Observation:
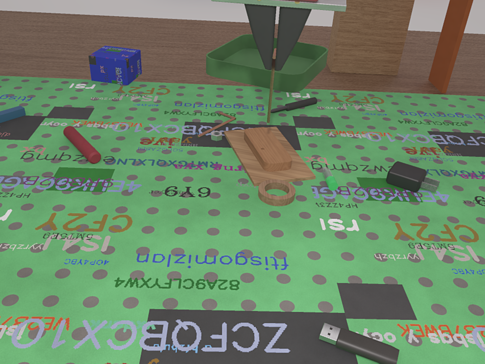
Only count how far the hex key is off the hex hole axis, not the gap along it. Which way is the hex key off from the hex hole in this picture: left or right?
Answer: right
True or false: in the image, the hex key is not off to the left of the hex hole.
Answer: True
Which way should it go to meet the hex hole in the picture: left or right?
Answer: Left
